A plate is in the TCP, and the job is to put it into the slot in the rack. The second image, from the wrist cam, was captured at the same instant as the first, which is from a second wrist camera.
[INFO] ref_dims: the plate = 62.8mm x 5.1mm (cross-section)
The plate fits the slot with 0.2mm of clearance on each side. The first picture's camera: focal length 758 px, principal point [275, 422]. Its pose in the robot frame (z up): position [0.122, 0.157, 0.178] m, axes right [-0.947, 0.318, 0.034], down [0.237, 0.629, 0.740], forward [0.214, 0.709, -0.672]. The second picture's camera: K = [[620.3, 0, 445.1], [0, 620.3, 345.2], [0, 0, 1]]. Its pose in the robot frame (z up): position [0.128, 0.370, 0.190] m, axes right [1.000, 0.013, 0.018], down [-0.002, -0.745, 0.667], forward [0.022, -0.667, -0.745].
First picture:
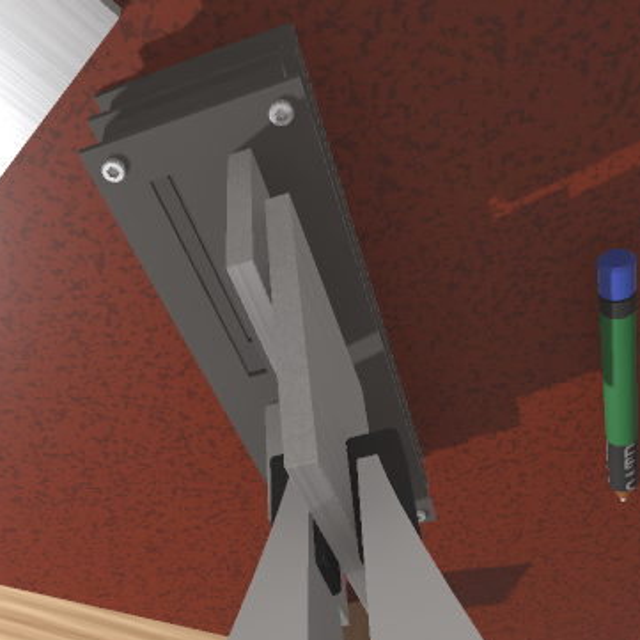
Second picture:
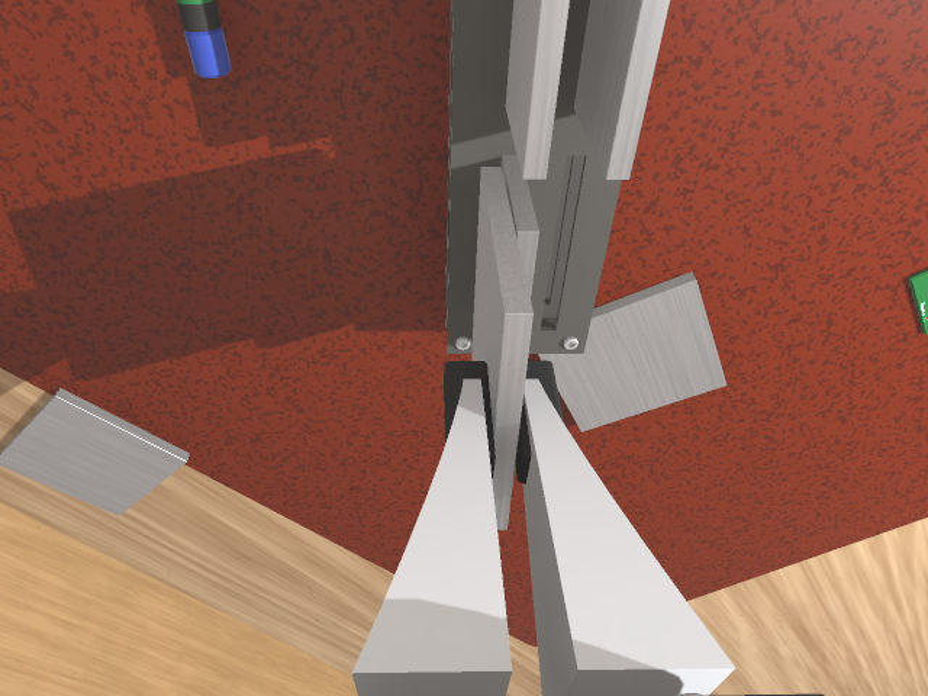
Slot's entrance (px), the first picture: [215, 288]
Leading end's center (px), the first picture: [319, 306]
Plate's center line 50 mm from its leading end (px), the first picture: [343, 487]
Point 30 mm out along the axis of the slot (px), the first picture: [213, 373]
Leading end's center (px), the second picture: [484, 271]
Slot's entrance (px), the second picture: [560, 252]
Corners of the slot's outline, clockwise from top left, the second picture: [566, 155], [586, 155], [556, 330], [540, 330]
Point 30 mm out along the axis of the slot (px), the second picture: [577, 313]
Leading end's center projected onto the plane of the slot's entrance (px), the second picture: [481, 244]
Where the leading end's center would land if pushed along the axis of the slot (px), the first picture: [315, 269]
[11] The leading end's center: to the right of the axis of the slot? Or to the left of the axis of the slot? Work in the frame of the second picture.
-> Left
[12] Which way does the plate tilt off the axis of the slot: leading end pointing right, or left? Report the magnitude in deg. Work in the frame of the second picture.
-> Left, 1 degree
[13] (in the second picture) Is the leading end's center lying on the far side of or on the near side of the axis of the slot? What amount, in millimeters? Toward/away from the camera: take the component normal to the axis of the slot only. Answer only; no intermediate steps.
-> Near side, 9.1 mm
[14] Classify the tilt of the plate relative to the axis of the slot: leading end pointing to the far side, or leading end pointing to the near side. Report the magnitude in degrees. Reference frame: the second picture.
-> Far side, 3 degrees
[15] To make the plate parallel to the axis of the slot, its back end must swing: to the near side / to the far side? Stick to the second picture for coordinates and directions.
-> Far side
